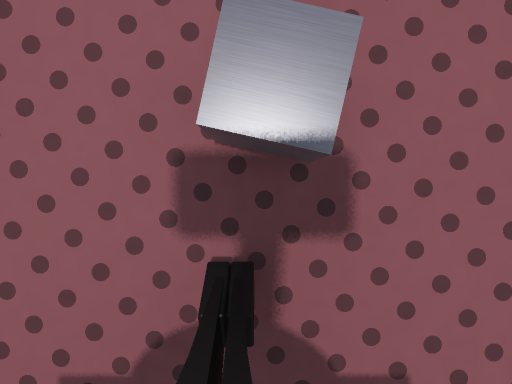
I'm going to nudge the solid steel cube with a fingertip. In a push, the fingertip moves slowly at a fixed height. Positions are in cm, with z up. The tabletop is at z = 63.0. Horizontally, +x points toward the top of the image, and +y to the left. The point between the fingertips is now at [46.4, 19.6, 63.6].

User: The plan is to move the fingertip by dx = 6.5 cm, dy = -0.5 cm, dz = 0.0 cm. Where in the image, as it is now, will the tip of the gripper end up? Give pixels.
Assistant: [245, 91]

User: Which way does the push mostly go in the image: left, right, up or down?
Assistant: up

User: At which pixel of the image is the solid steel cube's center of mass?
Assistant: [275, 90]

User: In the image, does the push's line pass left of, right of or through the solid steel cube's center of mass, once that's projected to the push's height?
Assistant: Left of it

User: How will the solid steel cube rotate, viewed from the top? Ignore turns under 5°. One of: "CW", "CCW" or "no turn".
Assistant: CW
